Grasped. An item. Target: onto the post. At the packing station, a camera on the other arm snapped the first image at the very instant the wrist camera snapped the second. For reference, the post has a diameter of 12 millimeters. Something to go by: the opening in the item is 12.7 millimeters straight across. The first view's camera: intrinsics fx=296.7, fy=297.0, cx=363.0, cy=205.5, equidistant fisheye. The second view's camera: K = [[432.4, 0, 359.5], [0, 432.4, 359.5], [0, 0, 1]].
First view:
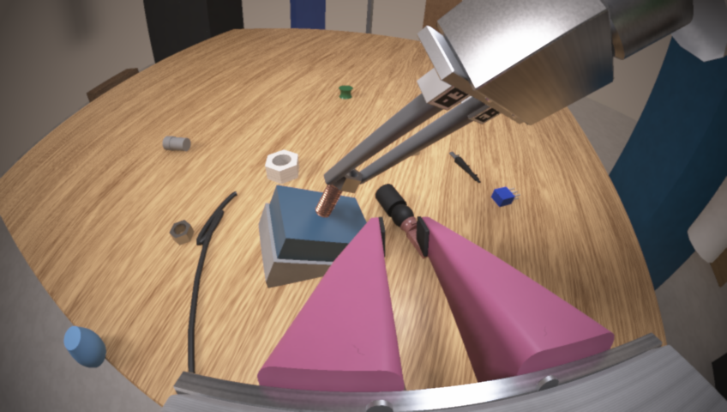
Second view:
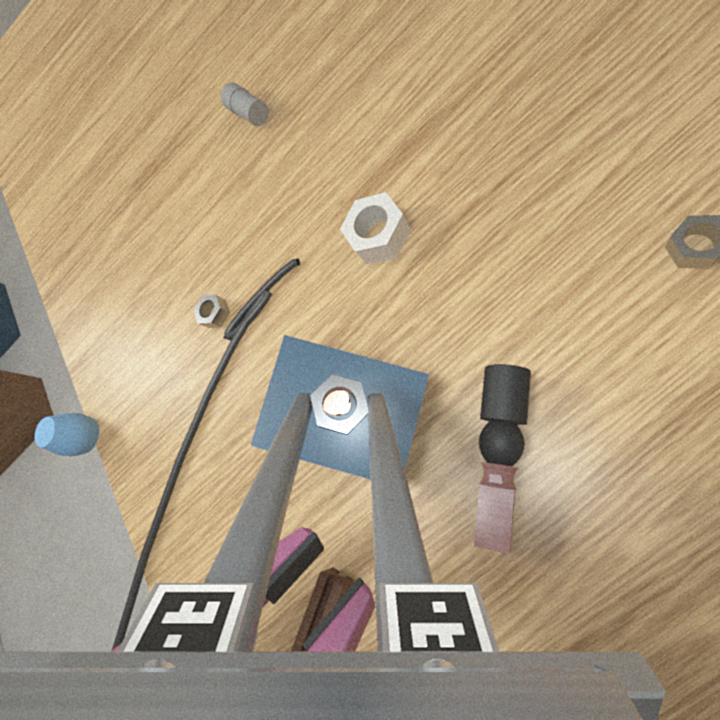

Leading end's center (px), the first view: (343, 184)
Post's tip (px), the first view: (337, 183)
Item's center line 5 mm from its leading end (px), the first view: (346, 178)
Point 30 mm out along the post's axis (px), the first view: (356, 147)
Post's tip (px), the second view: (334, 399)
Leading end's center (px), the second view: (339, 406)
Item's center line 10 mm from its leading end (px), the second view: (339, 403)
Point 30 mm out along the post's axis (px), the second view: (329, 394)
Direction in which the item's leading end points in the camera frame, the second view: [-0.03, 0.23, 0.97]
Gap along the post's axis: 1 mm
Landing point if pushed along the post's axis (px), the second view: (340, 407)
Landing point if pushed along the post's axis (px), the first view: (342, 185)

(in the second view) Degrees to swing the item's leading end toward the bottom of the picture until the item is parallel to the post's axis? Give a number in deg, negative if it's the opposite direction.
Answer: -5

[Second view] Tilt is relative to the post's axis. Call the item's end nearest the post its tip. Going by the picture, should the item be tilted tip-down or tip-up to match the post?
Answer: tip-up

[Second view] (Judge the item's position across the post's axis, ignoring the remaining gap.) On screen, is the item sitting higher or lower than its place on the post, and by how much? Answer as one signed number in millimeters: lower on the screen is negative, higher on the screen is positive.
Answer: -3 mm

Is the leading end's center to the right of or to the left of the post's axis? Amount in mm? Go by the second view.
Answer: 2 mm right

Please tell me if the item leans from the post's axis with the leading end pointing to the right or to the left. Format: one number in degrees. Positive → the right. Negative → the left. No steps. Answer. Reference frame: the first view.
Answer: 3
